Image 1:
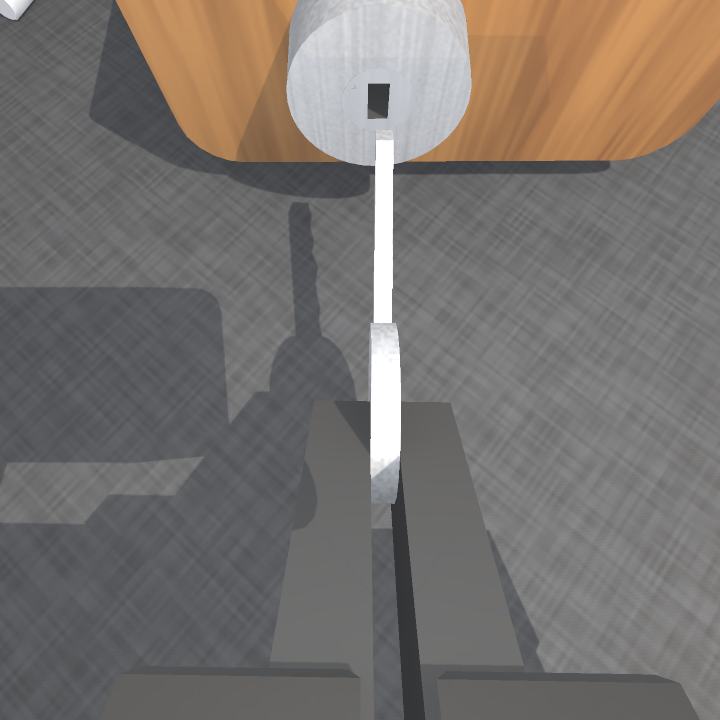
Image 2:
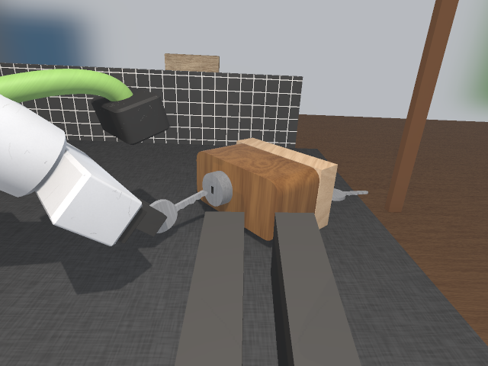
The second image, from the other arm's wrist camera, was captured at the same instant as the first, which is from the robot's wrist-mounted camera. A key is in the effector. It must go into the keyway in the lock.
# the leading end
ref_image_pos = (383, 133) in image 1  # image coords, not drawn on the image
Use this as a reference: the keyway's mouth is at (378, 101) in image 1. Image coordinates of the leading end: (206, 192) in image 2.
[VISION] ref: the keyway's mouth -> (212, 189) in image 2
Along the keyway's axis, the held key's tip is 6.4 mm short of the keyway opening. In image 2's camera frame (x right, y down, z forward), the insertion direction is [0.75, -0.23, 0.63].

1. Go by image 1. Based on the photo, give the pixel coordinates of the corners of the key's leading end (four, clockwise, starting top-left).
(375, 130), (392, 130), (391, 136), (375, 136)

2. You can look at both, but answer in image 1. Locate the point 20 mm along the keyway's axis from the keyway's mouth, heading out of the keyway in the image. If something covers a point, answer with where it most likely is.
(380, 205)

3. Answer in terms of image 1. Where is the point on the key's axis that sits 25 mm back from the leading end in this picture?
(382, 285)

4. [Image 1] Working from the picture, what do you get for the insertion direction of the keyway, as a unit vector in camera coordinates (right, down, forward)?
[0.00, -0.96, 0.28]

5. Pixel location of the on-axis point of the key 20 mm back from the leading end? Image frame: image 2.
(187, 202)

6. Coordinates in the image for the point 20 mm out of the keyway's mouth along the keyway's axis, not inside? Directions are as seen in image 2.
(192, 195)

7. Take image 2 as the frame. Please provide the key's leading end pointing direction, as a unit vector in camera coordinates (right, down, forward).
[0.75, -0.41, 0.52]

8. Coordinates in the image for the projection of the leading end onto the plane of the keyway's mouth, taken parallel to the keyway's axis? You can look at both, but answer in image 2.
(212, 190)

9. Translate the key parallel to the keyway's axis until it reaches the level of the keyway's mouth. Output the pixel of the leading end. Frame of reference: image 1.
(383, 102)

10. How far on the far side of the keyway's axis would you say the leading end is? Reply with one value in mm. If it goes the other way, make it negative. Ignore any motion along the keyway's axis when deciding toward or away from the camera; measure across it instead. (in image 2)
-0.7

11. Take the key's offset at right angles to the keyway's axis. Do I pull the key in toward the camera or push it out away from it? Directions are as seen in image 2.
Push it out away from the camera, 0.7 mm.

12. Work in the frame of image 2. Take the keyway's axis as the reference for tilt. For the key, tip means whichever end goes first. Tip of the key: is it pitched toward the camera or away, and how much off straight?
Toward, 7°

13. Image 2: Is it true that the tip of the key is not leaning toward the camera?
No

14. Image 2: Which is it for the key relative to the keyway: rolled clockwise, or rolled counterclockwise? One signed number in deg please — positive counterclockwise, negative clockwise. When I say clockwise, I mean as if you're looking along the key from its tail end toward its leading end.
0

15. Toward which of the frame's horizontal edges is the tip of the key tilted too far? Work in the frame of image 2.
Toward the top edge

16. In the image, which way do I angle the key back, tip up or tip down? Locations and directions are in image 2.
Tip down
